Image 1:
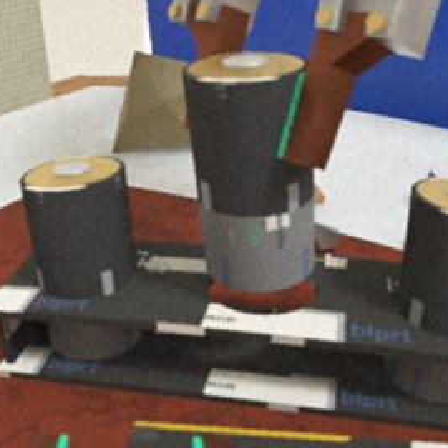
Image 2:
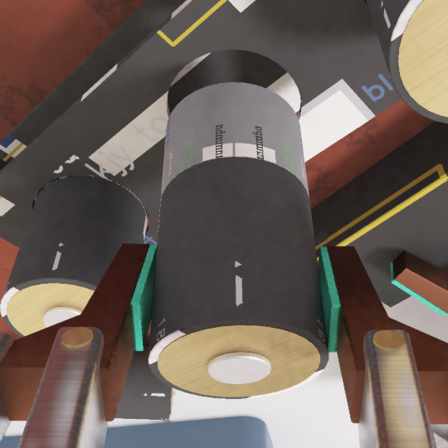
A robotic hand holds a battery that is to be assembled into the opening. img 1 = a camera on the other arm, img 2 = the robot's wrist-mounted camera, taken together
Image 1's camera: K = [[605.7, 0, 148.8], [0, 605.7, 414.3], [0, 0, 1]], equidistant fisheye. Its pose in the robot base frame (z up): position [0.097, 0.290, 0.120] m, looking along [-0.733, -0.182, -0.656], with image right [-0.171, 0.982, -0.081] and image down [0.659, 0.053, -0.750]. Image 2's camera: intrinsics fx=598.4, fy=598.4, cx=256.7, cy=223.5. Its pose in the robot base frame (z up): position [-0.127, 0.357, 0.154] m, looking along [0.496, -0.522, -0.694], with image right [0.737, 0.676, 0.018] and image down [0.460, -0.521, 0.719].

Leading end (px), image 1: [259, 262]
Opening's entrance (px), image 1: [262, 286]
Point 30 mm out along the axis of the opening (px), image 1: [263, 196]
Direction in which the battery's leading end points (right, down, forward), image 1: [0.15, 0.70, 0.70]
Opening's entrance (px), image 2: [234, 110]
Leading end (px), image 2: [233, 135]
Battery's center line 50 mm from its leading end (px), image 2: [238, 312]
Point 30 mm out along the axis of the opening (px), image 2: [232, 190]
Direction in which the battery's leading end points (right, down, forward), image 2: [-0.04, -0.78, 0.62]
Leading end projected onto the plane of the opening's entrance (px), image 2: [233, 114]
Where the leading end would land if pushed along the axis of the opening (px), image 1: [259, 287]

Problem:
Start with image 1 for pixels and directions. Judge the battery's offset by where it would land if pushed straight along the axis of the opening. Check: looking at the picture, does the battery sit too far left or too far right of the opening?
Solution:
Too far left

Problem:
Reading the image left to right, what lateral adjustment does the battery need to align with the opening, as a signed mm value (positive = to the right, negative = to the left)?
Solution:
+0.9 mm

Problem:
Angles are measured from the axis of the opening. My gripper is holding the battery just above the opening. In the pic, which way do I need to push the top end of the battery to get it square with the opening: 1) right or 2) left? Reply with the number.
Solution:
1

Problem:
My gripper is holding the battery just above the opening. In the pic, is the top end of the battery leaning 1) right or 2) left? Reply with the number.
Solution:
2

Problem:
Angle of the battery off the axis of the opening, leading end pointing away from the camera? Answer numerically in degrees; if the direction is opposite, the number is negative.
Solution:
5

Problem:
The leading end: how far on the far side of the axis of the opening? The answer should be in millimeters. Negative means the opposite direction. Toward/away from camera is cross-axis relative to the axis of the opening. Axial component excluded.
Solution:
-0.7

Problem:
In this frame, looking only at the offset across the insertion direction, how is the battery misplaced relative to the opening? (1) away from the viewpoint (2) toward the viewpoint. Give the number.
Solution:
2

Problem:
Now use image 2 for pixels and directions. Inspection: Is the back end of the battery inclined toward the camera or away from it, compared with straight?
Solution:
The back end is inclined 5° away from the camera.

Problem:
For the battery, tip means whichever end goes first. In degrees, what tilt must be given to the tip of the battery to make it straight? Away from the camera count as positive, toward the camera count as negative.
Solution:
+5°

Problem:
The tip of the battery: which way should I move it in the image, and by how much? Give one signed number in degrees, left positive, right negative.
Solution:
-2°
